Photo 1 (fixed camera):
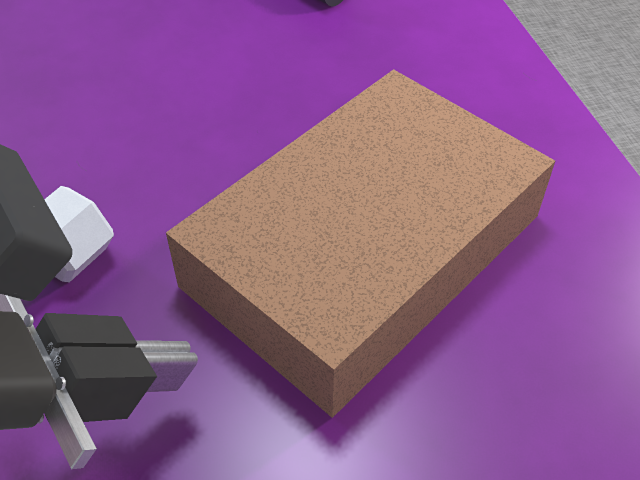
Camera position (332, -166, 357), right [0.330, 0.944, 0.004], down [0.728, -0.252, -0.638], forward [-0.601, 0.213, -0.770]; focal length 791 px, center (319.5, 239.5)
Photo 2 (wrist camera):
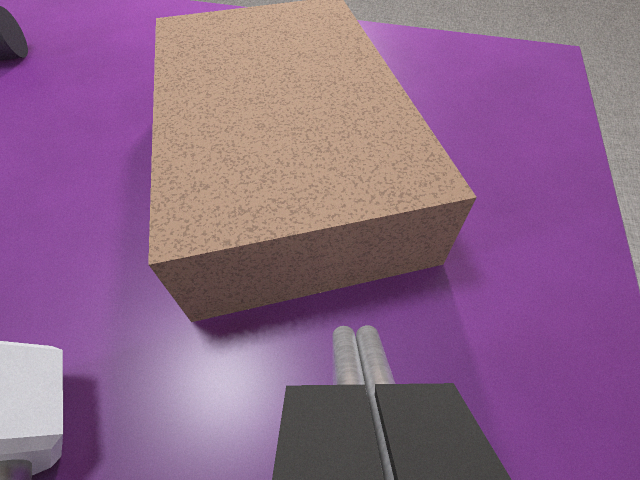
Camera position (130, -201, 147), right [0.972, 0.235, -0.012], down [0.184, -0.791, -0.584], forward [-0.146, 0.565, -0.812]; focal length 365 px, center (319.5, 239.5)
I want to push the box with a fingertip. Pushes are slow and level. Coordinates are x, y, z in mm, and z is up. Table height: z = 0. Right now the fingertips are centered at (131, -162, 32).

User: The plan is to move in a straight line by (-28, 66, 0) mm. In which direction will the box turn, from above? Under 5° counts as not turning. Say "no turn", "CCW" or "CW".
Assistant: no turn

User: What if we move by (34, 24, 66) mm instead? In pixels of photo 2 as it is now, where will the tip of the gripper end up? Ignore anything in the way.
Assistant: (577, 165)

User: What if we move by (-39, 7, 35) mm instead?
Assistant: (223, 255)

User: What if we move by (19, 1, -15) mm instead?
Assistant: (406, 380)

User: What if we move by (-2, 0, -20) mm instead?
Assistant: (346, 373)

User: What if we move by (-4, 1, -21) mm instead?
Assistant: (341, 371)
